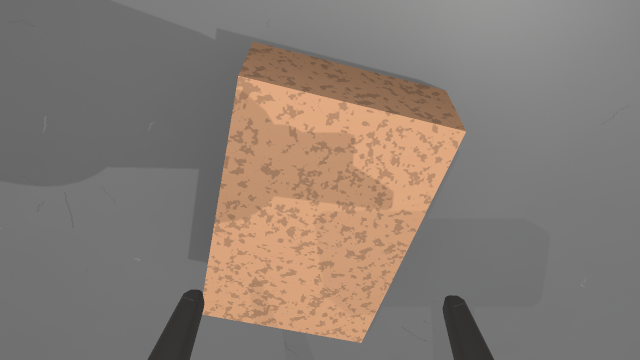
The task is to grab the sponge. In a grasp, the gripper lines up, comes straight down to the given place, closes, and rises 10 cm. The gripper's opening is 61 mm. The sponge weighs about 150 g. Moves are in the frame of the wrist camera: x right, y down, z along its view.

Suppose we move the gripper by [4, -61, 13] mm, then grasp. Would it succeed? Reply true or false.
false
